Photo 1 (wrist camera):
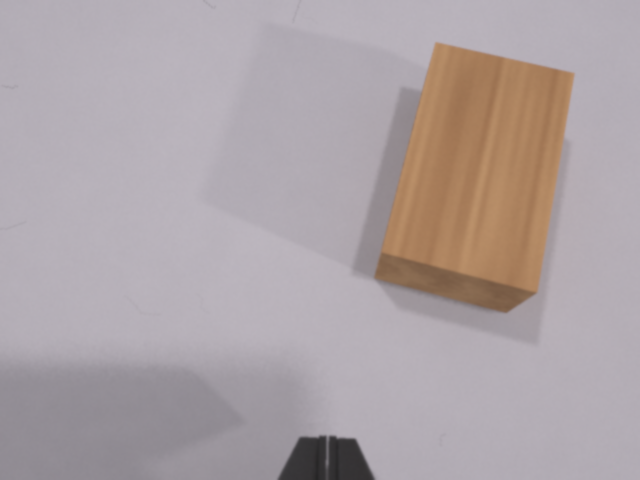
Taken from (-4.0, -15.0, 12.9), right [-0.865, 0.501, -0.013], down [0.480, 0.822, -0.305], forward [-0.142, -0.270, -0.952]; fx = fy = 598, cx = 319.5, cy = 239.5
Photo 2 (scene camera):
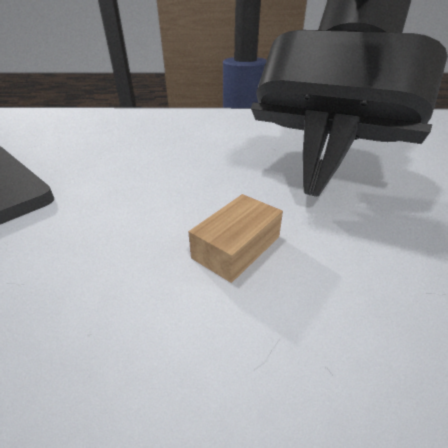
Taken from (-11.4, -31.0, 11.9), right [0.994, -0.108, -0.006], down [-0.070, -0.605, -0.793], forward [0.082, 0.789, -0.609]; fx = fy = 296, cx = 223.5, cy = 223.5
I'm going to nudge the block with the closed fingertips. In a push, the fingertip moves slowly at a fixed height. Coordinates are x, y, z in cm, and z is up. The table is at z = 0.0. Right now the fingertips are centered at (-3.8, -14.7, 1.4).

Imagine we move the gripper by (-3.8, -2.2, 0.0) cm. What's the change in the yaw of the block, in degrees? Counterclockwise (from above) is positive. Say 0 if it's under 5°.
0

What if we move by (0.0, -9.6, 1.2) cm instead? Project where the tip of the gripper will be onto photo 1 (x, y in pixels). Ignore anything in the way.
(92, 26)

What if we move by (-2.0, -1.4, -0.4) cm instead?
(380, 330)

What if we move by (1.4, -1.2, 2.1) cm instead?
(206, 435)

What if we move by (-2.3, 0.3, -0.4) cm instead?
(438, 400)

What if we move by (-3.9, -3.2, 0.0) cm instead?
(412, 210)
